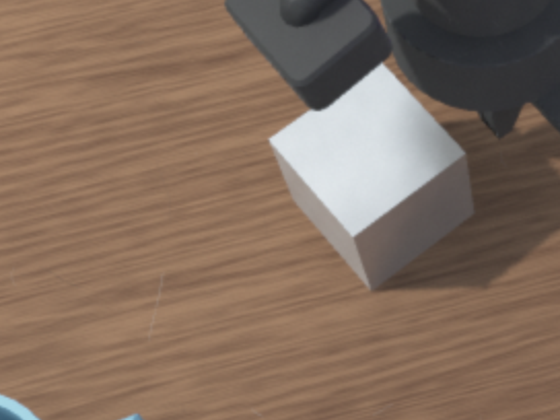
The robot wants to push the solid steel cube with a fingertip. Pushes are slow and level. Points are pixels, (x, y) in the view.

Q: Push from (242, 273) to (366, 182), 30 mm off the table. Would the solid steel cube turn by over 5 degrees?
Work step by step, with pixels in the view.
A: In the view, it goes mostly right.
The center of mass is at (375, 177).
The push's line passes through the center of mass.
Pushing right, through the center of mass, slides it with almost no turn.
Answer: No
